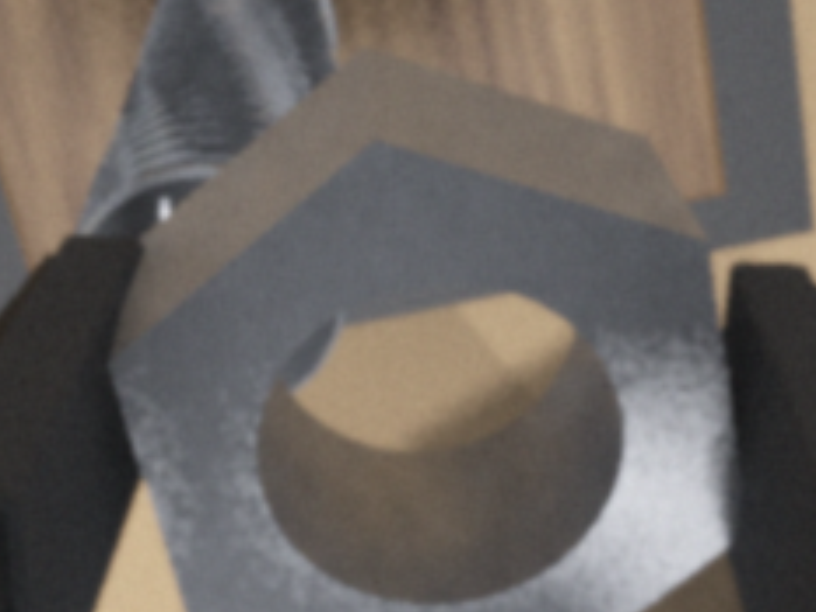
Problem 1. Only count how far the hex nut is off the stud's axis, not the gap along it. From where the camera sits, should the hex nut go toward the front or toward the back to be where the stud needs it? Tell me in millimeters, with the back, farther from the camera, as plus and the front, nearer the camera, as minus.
+2 mm
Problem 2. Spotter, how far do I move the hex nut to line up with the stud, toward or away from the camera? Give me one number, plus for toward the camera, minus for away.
-2 mm
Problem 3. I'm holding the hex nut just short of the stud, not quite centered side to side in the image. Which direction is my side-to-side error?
Rightward.
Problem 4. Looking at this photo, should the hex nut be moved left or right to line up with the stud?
It should be moved left.
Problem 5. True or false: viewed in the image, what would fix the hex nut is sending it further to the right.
False
